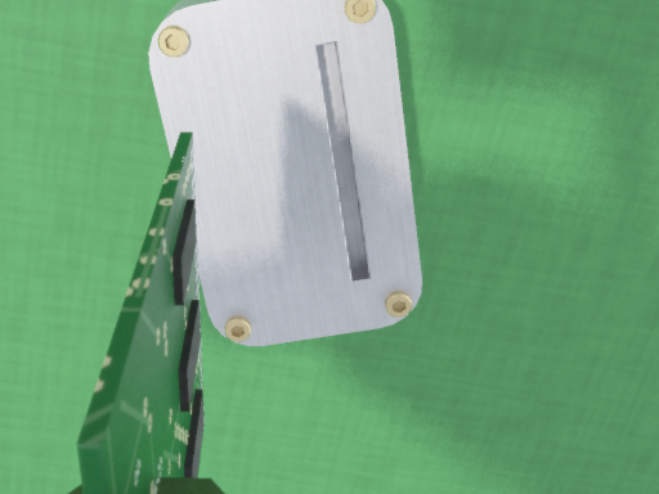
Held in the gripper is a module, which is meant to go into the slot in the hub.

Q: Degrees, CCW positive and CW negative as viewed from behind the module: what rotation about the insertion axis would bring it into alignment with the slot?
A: 10°
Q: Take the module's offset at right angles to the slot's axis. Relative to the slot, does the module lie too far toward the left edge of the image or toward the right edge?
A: It lies too far toward the left edge.
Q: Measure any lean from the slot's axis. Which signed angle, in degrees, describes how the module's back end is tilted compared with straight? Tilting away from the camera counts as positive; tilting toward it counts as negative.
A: +2°
